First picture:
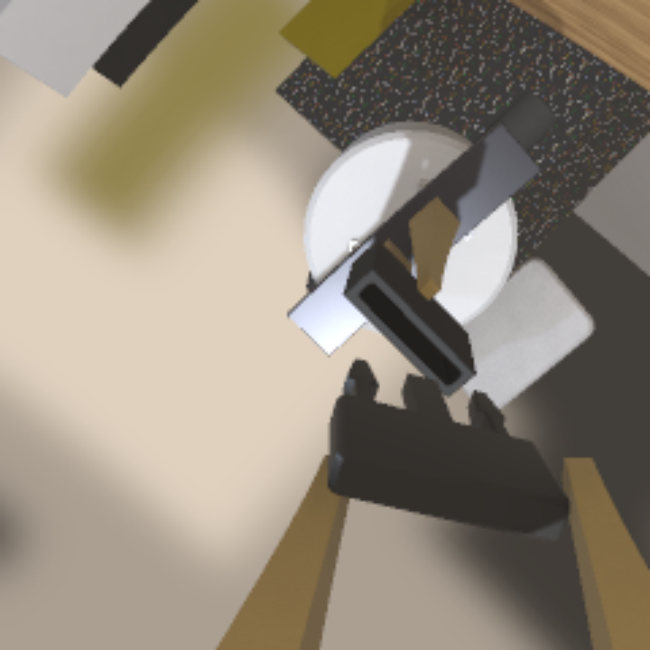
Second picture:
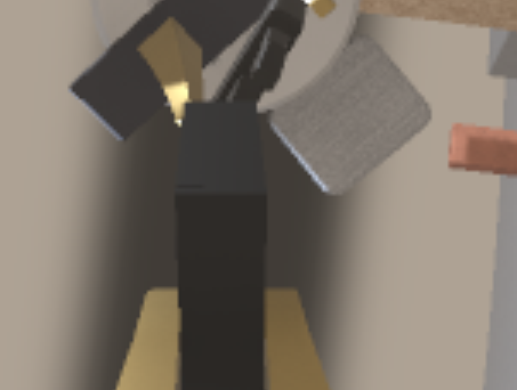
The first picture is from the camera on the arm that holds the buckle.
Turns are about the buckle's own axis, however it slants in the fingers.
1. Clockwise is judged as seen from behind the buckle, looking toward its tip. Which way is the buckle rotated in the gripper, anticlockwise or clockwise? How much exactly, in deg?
18 degrees clockwise
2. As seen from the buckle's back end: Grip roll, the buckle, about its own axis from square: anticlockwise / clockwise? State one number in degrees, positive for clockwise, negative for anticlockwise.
18
